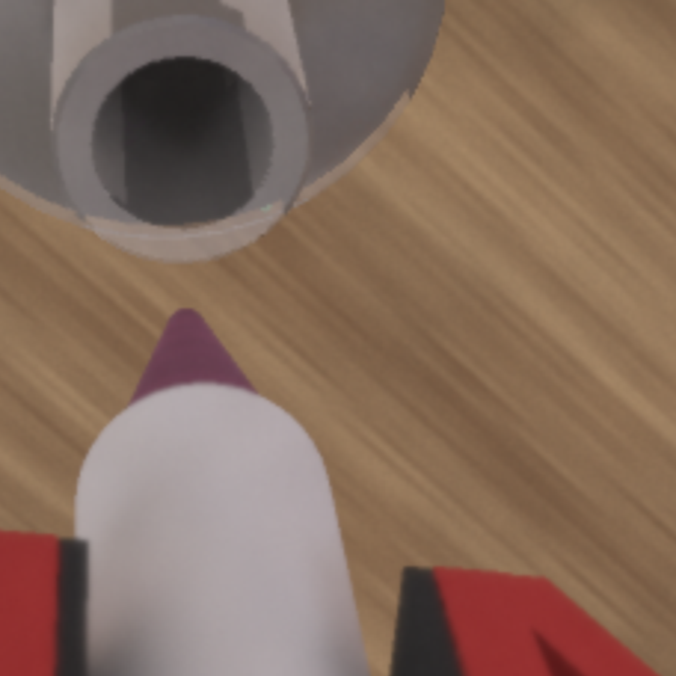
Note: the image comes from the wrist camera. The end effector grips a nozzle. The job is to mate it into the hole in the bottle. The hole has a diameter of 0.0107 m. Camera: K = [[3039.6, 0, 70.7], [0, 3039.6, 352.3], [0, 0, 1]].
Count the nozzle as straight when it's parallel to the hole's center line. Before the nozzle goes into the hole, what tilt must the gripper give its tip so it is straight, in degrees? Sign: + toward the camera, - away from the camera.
+6°

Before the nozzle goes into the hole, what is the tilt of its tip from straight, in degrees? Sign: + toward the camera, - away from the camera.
-6°

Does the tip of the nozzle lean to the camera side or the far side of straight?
It leans to the far side, by 6°.

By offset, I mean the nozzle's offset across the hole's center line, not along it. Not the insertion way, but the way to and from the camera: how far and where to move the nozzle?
4.5 mm closer to the camera

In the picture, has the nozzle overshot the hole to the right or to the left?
It has overshot to the left.

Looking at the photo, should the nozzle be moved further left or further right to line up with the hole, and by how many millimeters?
Further right, 0.7 mm

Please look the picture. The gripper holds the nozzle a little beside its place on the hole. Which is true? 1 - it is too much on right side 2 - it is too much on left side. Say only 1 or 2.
2
